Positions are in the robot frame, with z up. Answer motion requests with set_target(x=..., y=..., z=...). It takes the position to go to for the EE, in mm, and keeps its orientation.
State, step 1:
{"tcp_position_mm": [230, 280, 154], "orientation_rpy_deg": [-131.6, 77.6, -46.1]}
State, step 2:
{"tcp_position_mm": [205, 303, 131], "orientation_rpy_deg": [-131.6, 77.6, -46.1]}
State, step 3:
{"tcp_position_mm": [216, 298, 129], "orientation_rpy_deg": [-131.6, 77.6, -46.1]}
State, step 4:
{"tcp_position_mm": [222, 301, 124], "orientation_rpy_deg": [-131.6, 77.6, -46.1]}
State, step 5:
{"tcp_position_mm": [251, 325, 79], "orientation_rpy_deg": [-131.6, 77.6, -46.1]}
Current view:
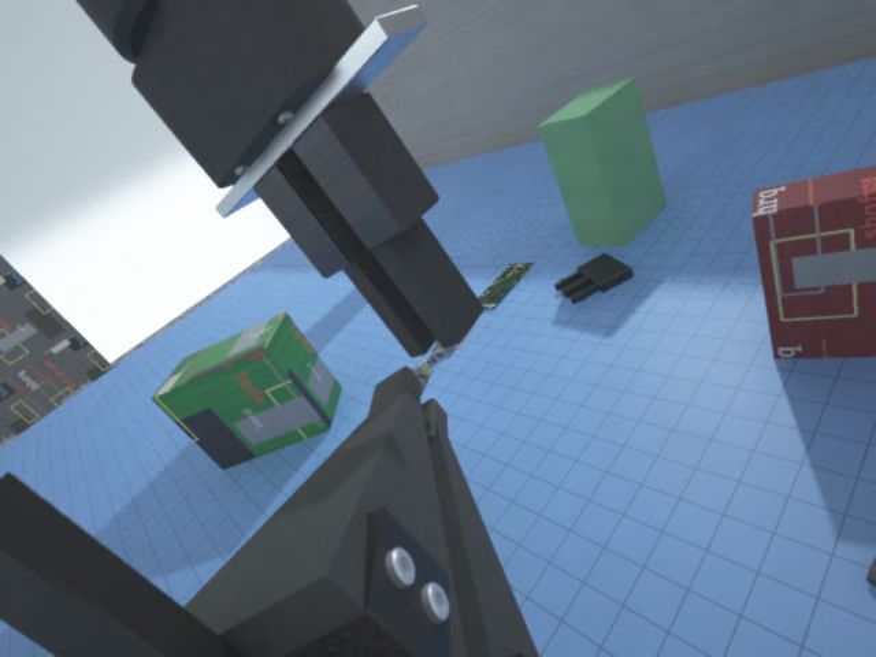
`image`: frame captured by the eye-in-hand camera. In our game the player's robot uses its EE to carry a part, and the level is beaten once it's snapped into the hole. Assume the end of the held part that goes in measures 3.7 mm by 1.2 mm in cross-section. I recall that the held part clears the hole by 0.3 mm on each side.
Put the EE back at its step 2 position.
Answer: set_target(x=205, y=303, z=131)
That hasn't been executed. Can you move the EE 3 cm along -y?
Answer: set_target(x=251, y=295, z=79)
